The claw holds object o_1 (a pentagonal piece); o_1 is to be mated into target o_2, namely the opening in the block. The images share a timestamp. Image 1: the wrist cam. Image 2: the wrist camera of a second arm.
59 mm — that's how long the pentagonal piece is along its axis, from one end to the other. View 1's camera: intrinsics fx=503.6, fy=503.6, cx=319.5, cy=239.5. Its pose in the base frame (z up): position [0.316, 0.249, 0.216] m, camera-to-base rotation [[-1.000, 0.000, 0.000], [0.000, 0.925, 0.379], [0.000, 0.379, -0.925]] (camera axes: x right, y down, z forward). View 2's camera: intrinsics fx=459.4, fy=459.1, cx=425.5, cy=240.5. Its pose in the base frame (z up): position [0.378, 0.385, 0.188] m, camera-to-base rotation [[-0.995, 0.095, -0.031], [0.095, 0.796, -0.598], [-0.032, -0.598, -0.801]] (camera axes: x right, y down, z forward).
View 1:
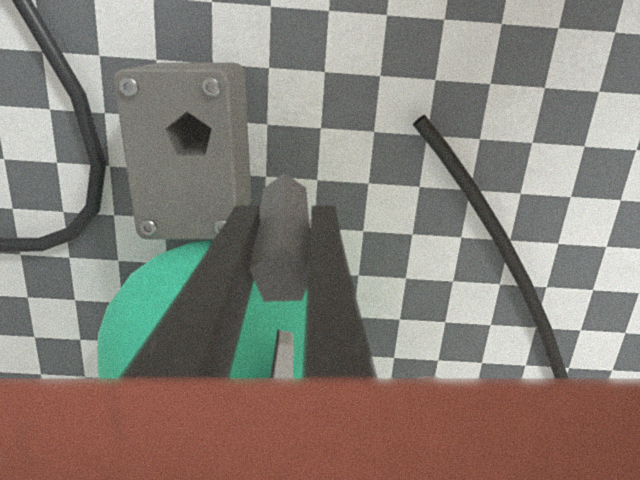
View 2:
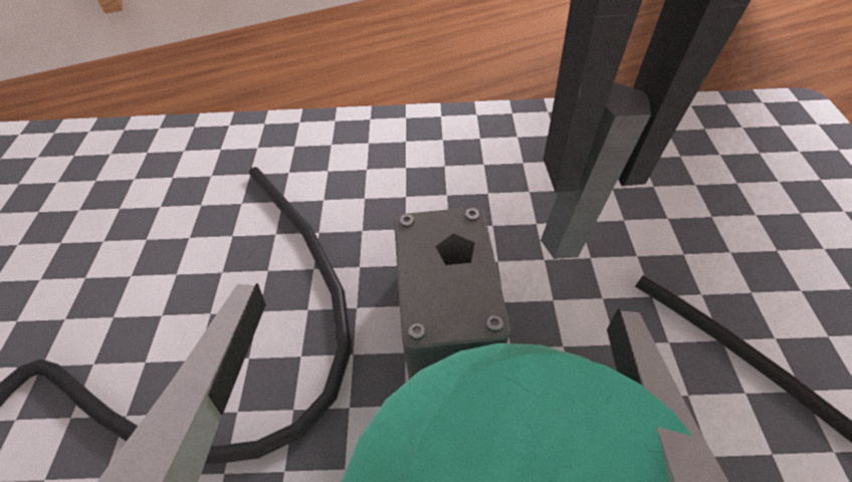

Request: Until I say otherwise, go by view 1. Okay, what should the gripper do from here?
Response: Tilt the pentagonal piece's rear end 3° left, pivoting on its leading end. Move the pentagonal piece 33.9 mm left and 15.2 mm up in the image. Then slide it straight in.
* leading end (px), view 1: (285, 194)
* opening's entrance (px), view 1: (189, 136)
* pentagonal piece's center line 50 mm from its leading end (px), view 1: (282, 260)
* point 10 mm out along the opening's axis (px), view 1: (182, 141)
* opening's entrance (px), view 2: (456, 249)
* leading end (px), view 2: (561, 244)
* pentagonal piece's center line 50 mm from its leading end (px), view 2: (612, 128)
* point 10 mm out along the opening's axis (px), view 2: (456, 234)
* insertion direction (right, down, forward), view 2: [0.03, 0.60, 0.80]
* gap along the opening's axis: 18.9 mm
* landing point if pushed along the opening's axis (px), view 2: (551, 274)
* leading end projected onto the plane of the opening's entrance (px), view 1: (288, 179)
